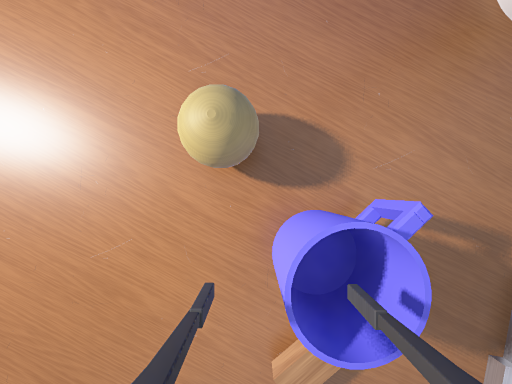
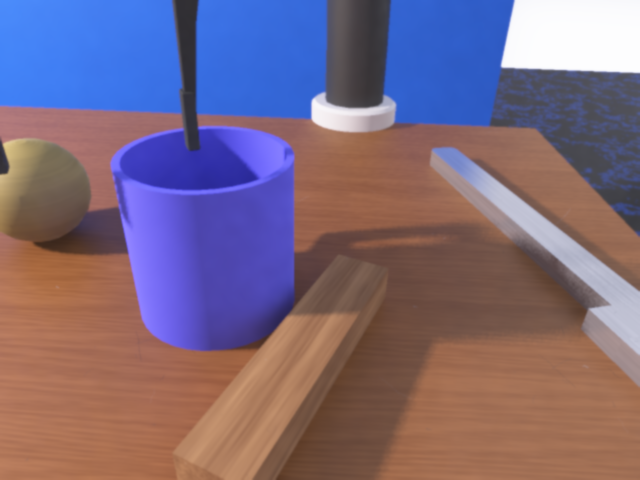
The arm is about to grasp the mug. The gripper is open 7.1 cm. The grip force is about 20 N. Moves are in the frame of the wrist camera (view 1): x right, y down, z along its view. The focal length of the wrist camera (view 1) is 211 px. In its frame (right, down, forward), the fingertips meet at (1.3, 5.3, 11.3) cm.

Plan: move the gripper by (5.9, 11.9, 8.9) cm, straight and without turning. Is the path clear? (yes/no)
no

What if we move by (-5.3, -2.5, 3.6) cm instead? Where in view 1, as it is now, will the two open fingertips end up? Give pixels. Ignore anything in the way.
(149, 231) and (250, 232)

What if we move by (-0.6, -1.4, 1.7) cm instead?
(211, 255) and (326, 256)
